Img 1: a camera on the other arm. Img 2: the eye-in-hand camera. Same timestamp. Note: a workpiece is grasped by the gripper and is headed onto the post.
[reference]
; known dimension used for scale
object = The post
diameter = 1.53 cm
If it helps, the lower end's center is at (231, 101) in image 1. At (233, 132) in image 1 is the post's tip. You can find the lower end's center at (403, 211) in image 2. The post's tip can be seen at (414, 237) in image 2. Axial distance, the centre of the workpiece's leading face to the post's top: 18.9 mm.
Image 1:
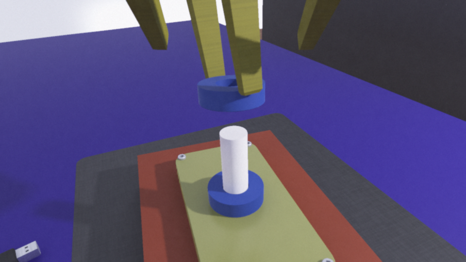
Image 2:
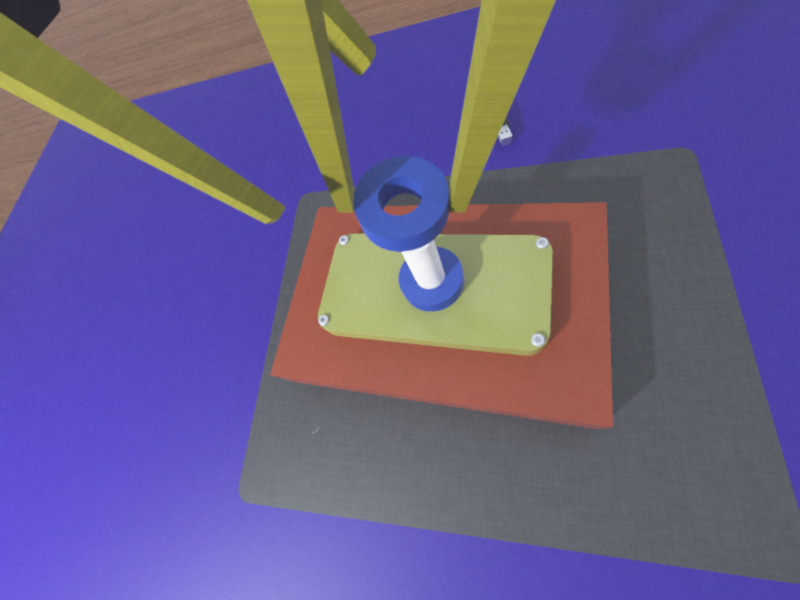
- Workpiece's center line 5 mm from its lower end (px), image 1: (231, 91)
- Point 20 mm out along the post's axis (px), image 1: (231, 99)
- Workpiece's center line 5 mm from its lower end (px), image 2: (402, 203)
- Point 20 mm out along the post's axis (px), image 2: (402, 209)
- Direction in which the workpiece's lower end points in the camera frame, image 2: [0.15, 0.31, 0.94]
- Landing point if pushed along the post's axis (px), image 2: (414, 237)
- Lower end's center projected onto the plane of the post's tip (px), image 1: (233, 132)
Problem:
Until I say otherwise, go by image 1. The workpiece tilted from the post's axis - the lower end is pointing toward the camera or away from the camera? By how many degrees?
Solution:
Toward, 7°
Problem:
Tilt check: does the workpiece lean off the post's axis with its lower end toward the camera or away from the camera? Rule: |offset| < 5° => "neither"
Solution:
Toward
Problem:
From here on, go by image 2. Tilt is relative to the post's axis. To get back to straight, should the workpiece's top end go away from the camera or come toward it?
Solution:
Away
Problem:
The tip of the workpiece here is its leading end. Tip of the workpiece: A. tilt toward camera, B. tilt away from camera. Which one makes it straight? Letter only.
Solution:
A
